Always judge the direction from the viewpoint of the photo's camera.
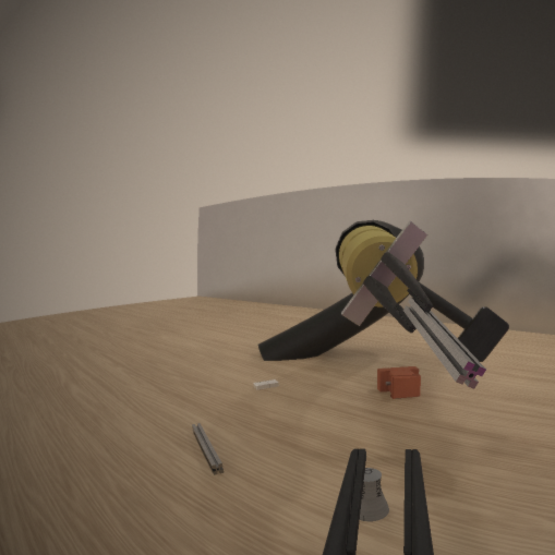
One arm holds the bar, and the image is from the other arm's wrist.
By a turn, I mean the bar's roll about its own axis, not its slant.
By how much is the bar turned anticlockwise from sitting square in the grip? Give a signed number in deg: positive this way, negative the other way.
8.7

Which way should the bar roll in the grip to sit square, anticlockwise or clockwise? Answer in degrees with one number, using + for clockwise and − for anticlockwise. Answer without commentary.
8.7
